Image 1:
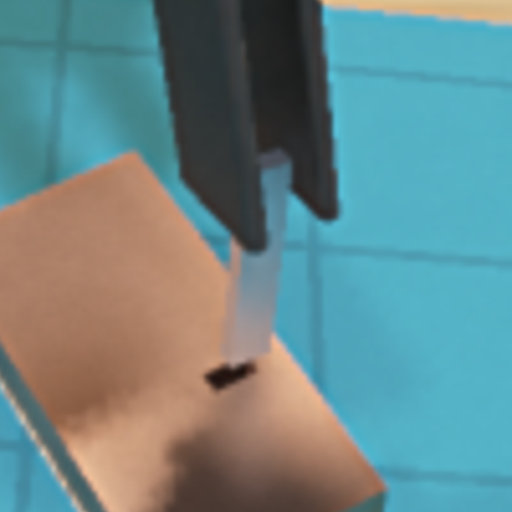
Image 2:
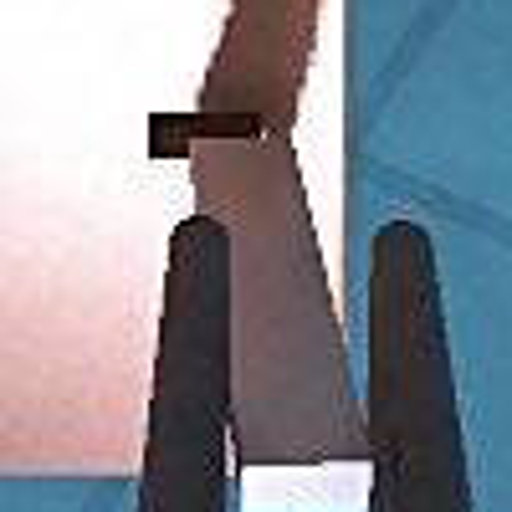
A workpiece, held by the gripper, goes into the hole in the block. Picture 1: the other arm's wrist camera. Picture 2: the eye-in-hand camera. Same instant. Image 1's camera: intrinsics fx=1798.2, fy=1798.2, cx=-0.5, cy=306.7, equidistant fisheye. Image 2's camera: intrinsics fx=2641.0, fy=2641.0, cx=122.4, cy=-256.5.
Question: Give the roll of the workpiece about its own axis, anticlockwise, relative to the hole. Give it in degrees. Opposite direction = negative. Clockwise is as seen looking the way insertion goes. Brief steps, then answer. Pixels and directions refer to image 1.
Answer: Across its leading end, its midline runs from [225, 361] to [265, 346]
Matched to the hole, that would run from [225, 362] to [265, 345]
So it's rolled about 1° clockwise
Answer: -1

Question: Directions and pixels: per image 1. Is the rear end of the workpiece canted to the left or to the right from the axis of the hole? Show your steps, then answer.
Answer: Leading end at [245, 353]
30 mm back along its center line: [260, 212]
If it were straight, that would be at [250, 231]
The difference has a component of 9.2 px to the right
At about 7.07 px/mm, that's 9.2 / 7.07 = 1.3 mm
Its rear end leans asin(1.3 / 30) = 2° that way, so its leading end points to the left
Answer: Right

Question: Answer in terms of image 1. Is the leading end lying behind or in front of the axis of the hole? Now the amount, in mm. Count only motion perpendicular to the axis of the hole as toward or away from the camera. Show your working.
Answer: Image 1: leading end at [245, 353], hole at [230, 373]
Image 2: leading end at [241, 157], hole at [203, 135]
Let g be the gap along the axis, d the offset away from image 1's camera, and s the offset to the right in image 1
s ≈ 2.2 mm
In image 1 it looks 3.0 mm out along the axis: 0.56 g + 0.83 d - 0.01 s = 3.0
In image 2 it looks 1.3 mm out along the axis: 0.53 g - 0.74 d + 0.42 s = 1.3
Solving: g = 3.0 mm, d = 1.6 mm
Answer: Behind, 1.6 mm

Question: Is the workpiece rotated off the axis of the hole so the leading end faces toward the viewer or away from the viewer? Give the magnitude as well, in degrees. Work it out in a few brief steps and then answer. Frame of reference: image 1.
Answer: If it were straight, the workpiece would be seen about 35° from end-on
It's seen about 42° from end-on
Its rear end leans 42 - 35 = 7° away from the viewer, so its leading end points toward the viewer
Answer: Toward, 7 degrees

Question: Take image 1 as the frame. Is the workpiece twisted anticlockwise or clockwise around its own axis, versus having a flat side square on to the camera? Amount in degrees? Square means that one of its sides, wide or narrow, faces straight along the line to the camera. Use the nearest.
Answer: Can't tell exactly from this view: probably between 15 degrees anticlockwise and 46 degrees anticlockwise. A closer look or another angle would help.

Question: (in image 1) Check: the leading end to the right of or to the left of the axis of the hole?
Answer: Right

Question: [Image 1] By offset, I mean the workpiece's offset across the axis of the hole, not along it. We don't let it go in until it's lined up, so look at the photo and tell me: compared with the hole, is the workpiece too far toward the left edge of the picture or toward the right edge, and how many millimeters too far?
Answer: Toward the right edge, 2.2 mm
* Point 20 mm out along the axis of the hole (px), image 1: [233, 296]
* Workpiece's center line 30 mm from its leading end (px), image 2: [289, 393]
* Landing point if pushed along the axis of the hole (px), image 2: [242, 133]
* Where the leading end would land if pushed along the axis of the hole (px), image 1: [244, 365]
